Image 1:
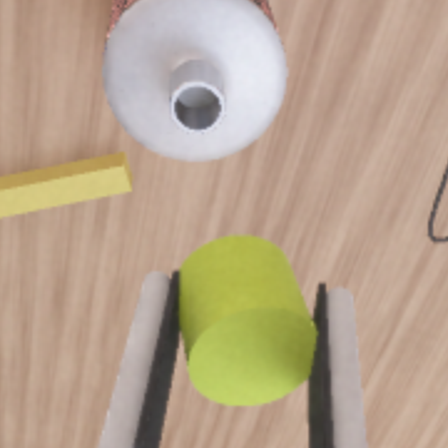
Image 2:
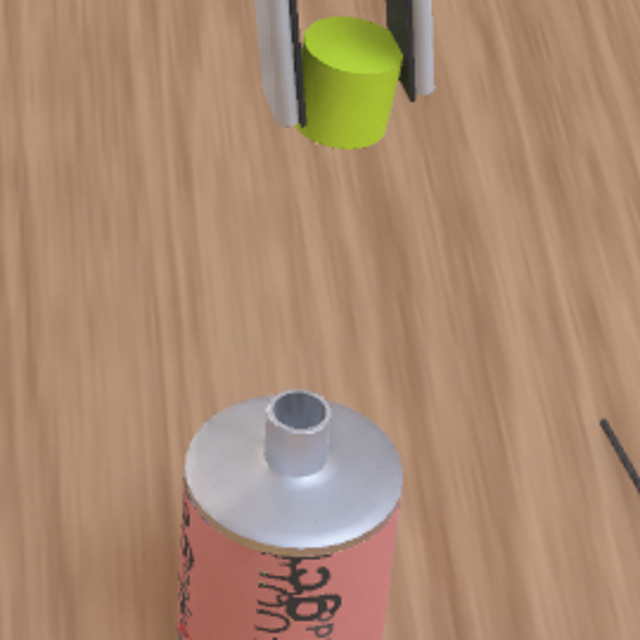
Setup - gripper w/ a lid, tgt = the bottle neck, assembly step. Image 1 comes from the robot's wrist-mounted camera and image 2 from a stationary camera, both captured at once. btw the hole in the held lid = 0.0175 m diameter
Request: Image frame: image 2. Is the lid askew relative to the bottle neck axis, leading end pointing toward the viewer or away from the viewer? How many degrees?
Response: 2 degrees toward

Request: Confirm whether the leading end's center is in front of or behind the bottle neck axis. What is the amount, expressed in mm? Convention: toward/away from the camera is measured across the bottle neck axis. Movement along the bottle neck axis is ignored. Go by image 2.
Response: 5.5 mm behind

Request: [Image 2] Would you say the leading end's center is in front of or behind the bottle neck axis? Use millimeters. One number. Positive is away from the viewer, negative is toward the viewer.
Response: 5.5

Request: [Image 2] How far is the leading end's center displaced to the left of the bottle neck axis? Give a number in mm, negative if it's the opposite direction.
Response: -2.3

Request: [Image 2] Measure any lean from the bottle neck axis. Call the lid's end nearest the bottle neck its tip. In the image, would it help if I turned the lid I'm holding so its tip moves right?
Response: Yes

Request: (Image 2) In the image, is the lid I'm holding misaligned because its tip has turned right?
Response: No

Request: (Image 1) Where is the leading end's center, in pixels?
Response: (233, 283)

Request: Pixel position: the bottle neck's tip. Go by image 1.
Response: (197, 108)

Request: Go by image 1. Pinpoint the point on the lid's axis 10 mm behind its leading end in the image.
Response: (243, 319)

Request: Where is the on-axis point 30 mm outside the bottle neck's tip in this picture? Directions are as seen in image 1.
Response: (201, 162)

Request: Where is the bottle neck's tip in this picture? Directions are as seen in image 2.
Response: (299, 410)

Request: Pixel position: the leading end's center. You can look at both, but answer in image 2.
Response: (337, 120)

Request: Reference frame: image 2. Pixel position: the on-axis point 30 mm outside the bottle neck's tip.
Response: (308, 317)

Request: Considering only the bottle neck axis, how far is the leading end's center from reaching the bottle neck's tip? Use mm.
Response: 83.3 mm

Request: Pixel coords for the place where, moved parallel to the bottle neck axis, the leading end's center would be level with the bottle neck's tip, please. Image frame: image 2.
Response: (310, 396)

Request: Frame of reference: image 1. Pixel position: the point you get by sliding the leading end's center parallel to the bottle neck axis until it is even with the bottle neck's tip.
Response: (212, 93)
